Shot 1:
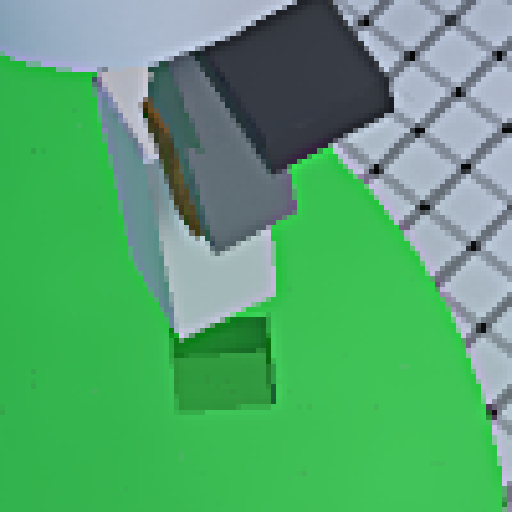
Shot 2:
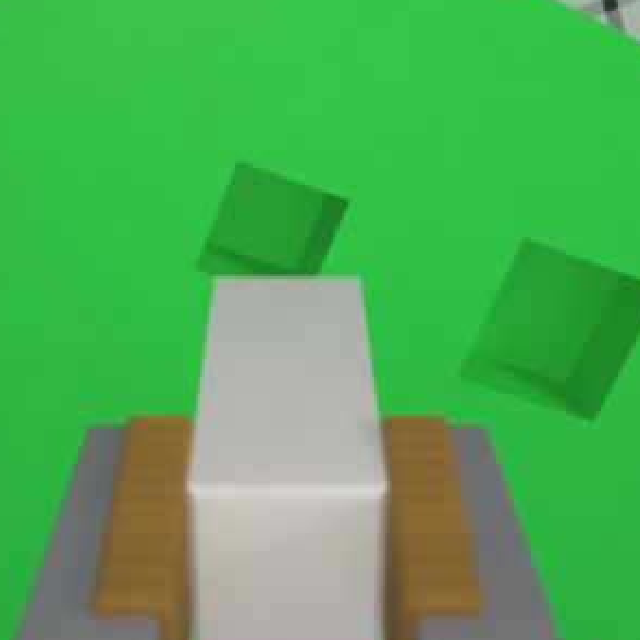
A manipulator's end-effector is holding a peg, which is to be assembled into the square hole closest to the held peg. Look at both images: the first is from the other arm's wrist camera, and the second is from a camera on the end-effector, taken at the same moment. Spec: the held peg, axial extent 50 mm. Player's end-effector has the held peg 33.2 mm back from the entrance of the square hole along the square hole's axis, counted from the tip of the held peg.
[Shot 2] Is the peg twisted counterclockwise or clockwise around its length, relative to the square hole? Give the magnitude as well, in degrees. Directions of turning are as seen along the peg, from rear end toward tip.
22° counterclockwise
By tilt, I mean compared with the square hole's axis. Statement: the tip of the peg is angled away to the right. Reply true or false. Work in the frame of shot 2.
true
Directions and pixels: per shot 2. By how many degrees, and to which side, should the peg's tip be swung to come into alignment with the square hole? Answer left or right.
7 degrees, left
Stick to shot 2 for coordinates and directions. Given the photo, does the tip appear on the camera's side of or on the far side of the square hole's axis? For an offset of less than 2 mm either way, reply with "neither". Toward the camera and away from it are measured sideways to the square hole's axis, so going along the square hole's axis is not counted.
Far side
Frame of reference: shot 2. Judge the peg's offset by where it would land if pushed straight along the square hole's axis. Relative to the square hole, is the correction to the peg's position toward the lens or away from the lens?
Toward the lens
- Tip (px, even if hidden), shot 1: x=204, y=279
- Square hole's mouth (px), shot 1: x=222, y=363
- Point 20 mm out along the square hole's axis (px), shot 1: x=222, y=314
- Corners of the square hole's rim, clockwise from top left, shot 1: x=169, y=323, x=267, y=316, x=277, y=405, x=176, y=412
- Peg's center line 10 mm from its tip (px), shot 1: x=199, y=246
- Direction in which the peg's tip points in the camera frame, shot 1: [0.06, 0.47, 0.88]
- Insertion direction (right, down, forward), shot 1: [-0.02, 0.40, 0.92]
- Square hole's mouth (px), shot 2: x=272, y=234
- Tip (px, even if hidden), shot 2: x=287, y=339
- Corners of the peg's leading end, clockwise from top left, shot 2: x=221, y=280, x=353, y=280, x=350, y=395, x=224, y=395
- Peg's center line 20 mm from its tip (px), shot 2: x=287, y=415
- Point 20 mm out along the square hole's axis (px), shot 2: x=286, y=282
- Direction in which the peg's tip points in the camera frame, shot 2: [0.00, -0.38, 0.92]
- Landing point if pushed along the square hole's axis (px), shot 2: x=264, y=251
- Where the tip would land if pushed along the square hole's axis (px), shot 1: x=206, y=364
